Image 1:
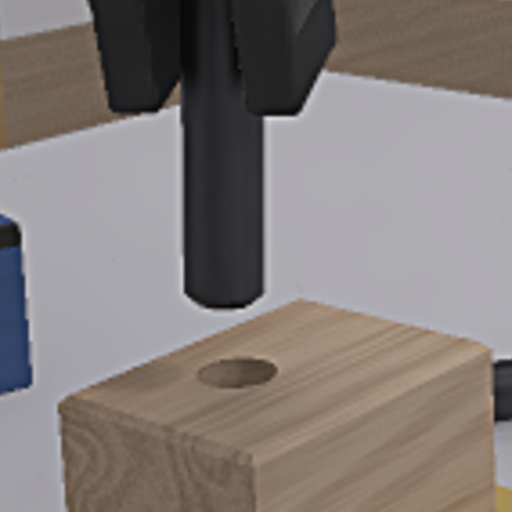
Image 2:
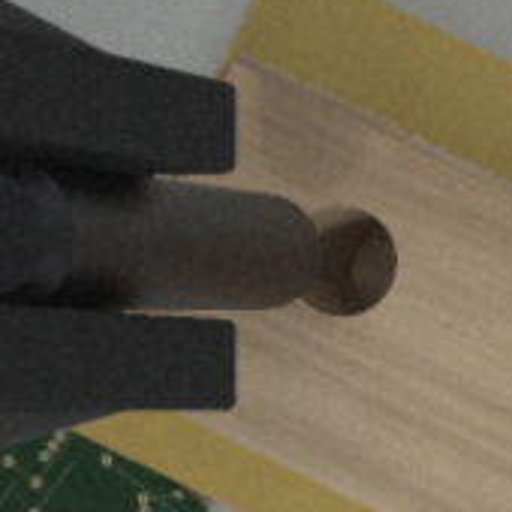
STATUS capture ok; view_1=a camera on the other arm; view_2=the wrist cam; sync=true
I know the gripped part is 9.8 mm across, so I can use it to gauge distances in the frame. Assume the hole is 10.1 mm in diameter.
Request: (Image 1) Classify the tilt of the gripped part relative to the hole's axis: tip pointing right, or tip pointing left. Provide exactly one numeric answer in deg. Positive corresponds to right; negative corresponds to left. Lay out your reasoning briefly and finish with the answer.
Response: Tip at (224, 299)
30 mm back along its center line: (222, 52)
If it were straight, that would be at (209, 51)
The difference has a component of 12.4 px right
At about 8.61 px/mm, that's 12.4 / 8.61 = 1.4 mm
Its back end leans asin(1.4 / 30) = 3° that way, so its tip points left
So: -3
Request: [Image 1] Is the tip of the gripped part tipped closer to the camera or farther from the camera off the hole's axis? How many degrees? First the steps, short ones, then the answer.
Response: Tip at (224, 299)
30 mm back along its center line: (222, 52)
If it were straight, that would be at (209, 51)
The difference has a component of 0.8 px closer to the camera
At about 1.66 px/mm, that's 0.8 / 1.66 = 0.5 mm
Its back end leans asin(0.5 / 30) = 1° that way, so its tip points farther from the camera
So: Farther, 1 deg
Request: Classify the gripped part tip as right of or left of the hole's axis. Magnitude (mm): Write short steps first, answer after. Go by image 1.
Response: Tip at (224, 299), hole at (237, 372)
Gap along the axis ≈ 10.3 mm
Pushed straight in, it lands at (229, 381)
Its miss has a component of 8.1 px left
Scale that way ≈ 8.26 px/mm
Offset = 8.1 / 8.26 = 1.0 mm
So: Left, 1.0 mm
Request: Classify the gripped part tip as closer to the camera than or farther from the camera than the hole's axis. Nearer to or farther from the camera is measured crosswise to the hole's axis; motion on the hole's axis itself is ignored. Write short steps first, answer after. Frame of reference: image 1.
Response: Image 1: tip at (224, 299), hole at (237, 372)
Image 2: tip at (268, 252), hole at (341, 261)
Let g be the gap along the axis, d the offset away from image 1's camera, and s the offset to the right in image 1
s ≈ -1.0 mm
In image 1 it looks 8.6 mm out along the axis: 0.93 g + 0.36 d = 8.6
In image 2 it looks 6.0 mm out along the axis: 0.32 g - 0.81 d - 0.48 s = 6.0
Solving: g = 10.3 mm, d = -2.7 mm
So: Closer
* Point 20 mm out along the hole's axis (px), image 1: (227, 213)
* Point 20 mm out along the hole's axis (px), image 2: (259, 243)
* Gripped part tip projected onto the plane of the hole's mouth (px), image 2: (310, 260)
